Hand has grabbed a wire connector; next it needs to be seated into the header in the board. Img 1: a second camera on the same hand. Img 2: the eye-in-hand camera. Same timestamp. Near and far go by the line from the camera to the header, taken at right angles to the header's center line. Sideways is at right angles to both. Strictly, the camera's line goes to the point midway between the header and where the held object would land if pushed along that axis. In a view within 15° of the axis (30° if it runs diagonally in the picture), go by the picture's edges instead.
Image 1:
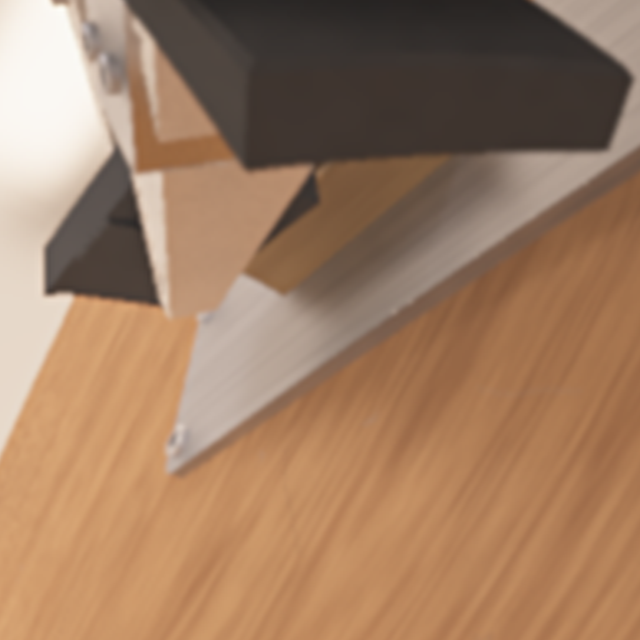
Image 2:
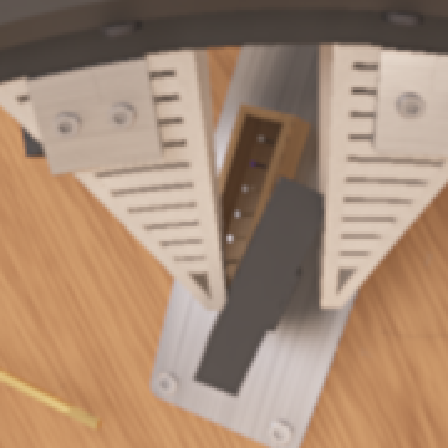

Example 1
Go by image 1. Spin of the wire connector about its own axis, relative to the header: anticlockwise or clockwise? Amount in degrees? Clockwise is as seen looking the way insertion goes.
clockwise, 7°

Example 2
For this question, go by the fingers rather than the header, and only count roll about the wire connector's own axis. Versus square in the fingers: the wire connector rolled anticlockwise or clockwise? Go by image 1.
clockwise

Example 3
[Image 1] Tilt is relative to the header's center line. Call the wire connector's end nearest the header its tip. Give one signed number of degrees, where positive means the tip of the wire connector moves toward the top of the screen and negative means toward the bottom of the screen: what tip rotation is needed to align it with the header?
-13

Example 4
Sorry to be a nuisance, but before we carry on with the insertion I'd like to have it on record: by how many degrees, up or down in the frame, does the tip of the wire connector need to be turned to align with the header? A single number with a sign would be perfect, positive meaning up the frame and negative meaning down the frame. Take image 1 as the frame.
-13°

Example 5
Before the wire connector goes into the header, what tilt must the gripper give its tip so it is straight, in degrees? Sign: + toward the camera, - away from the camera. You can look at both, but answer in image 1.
+16°

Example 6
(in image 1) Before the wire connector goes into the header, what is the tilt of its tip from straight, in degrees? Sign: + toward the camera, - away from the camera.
-16°
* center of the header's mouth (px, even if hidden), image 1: (308, 166)
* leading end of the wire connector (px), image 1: (242, 239)
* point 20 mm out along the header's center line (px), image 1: (195, 101)
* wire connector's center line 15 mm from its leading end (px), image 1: (154, 221)
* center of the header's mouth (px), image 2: (238, 201)
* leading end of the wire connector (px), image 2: (260, 264)
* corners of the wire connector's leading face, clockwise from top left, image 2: (279, 175), (317, 192), (242, 349), (207, 335)
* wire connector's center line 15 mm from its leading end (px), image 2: (259, 279)
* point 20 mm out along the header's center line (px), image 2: (197, 198)
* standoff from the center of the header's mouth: 3.2 mm
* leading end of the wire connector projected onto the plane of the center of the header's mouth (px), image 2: (265, 263)
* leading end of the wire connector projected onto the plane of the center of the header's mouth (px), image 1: (259, 249)

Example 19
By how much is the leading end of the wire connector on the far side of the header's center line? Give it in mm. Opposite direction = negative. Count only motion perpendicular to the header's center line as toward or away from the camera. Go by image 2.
-5.5

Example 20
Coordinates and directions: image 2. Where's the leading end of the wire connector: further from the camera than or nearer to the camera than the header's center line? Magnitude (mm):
nearer, 5.5 mm
